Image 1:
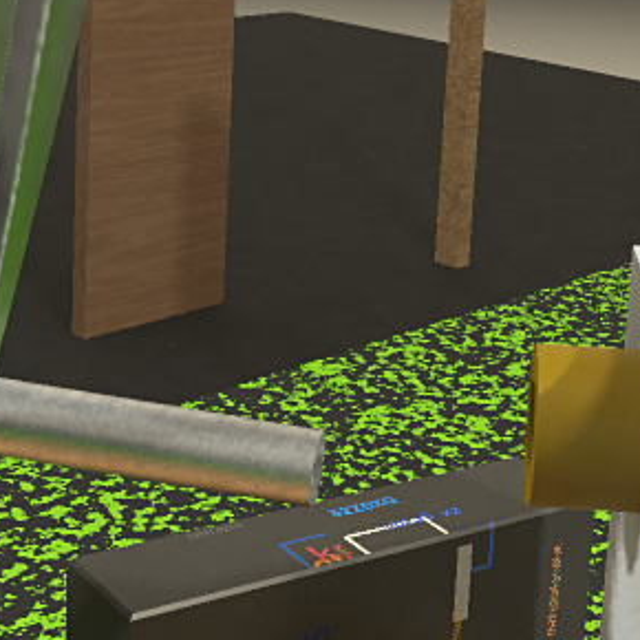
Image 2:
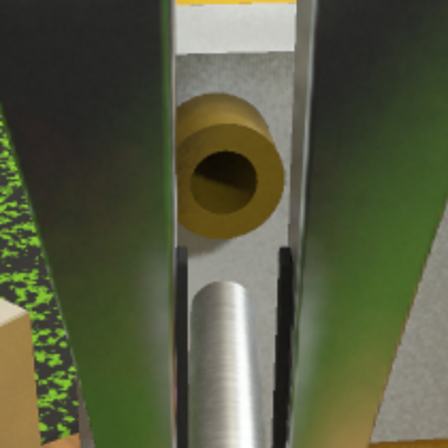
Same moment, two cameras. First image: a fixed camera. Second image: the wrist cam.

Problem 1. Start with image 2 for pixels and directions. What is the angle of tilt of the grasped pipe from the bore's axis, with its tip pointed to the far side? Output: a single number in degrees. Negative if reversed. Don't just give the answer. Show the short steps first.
Tip at (222, 310)
30 mm back along its center line: (226, 422)
If it were straight, that would be at (255, 435)
The difference has a component of 19.4 px to the near side
At about 7.07 px/mm, that's 19.4 / 7.07 = 2.7 mm
Its back end leans asin(2.7 / 30) = 5° that way, so its tip points to the far side
Final answer: 5
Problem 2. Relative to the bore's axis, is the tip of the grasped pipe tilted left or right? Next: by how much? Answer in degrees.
Right, 5 deg
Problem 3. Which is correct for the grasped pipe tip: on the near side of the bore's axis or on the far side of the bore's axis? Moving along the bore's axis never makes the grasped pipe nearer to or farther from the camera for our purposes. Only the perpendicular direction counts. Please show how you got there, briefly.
Image 2: tip at (222, 310), bore at (224, 183)
Image 1: tip at (317, 469), bore at (531, 424)
Let g be the gap along the axis, d the offset away from image 2's camera, and s the offset to the right in image 2
s ≈ -5.1 mm
In image 2 it looks 16.0 mm out along the axis: 0.41 g + 0.91 d + 0.03 s = 16.0
In image 1 it looks 24.1 mm out along the axis: 1.0 g + 0.01 d - 0.07 s = 24.1
Solving: g = 23.7 mm, d = 7.1 mm
Final answer: Far side
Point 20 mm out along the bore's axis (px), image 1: (352, 414)
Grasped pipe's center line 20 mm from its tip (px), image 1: (147, 441)
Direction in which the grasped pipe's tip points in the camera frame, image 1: [0.99, 0.15, -0.08]
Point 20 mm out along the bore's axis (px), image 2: (243, 243)
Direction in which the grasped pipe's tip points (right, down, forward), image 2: [-0.01, -0.53, 0.84]
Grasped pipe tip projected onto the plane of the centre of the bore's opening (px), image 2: (203, 234)
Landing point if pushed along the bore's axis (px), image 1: (525, 480)
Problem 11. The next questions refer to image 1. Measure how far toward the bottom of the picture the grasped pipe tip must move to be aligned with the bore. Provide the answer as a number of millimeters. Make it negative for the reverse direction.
-6.3
